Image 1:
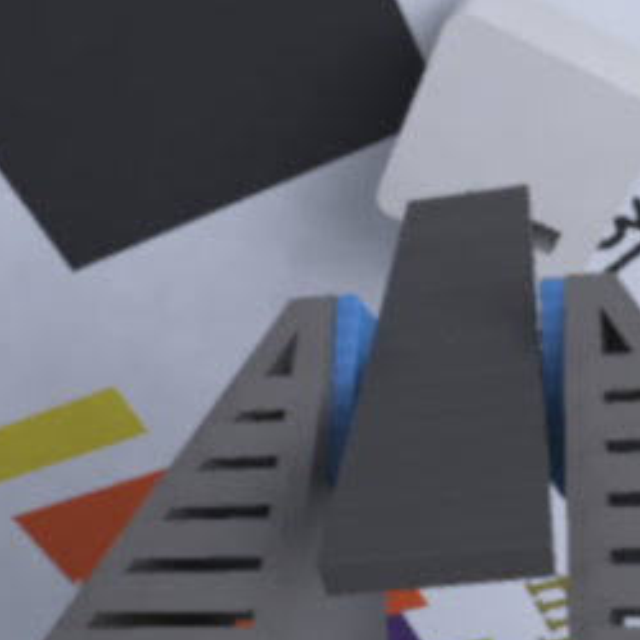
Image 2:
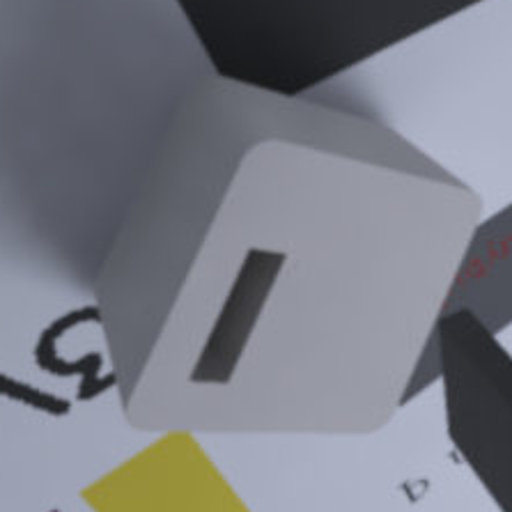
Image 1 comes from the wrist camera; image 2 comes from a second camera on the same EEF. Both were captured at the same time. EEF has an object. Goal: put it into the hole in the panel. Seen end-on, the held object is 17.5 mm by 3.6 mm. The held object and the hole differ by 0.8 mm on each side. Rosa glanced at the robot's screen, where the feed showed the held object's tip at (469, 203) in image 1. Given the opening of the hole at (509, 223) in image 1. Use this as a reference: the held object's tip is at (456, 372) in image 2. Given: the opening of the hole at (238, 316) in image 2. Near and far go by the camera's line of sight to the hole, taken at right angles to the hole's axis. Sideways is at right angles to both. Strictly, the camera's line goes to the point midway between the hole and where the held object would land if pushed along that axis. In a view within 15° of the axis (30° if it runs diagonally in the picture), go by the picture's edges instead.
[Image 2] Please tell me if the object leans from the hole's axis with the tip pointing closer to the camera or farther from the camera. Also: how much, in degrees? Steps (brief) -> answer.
Tip at (456, 372)
10 mm back along its center line: (498, 424)
If it were straight, that would be at (497, 419)
The difference has a component of 5.3 px farther from the camera
At about 6.45 px/mm, that's 5.3 / 6.45 = 0.8 mm
Its rear end leans asin(0.8 / 10) = 5° that way, so its tip points closer to the camera
Final answer: 5 degrees closer

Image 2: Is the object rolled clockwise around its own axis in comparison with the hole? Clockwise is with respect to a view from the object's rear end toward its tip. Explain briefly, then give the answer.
Across its tip, its midline runs from (442, 379) to (470, 365)
Matched to the hole, that would run from (444, 371) to (468, 372)
So it's rolled about 33° counterclockwise
Final answer: no

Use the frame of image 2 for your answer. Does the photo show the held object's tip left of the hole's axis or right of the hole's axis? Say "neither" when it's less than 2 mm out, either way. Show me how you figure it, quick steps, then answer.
Tip at (456, 372), hole at (238, 316)
Gap along the axis ≈ 31.7 mm
Pushed straight in, it lands at (361, 261)
Its miss has a component of 131.8 px right
Scale that way ≈ 7.99 px/mm
Offset = 131.8 / 7.99 = 16.5 mm
Final answer: right

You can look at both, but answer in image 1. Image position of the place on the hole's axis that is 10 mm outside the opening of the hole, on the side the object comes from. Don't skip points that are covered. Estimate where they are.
(505, 246)

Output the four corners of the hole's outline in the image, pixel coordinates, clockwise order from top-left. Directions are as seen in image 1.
(468, 189), (562, 233), (549, 256), (457, 213)

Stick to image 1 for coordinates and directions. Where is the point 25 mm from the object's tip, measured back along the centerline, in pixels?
(462, 279)

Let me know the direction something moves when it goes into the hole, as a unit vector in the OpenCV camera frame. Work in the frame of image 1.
[0.12, -0.55, 0.82]

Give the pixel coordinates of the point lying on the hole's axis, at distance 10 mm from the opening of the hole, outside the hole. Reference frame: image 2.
(258, 353)

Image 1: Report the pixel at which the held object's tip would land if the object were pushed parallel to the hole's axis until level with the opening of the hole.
(489, 133)
